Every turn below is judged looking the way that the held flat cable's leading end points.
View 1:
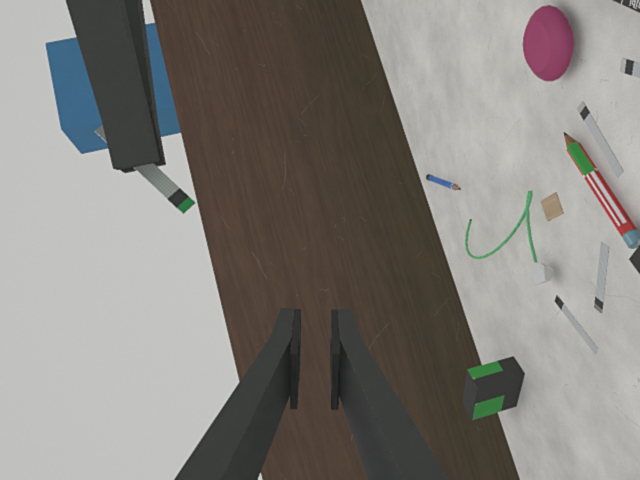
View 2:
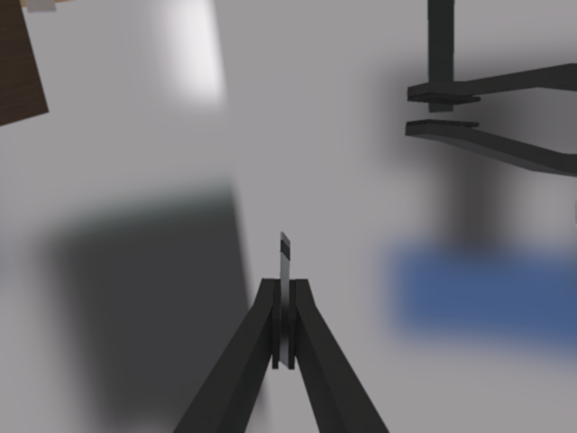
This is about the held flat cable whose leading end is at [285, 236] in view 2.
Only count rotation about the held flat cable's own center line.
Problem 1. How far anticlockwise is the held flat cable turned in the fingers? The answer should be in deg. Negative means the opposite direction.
+24
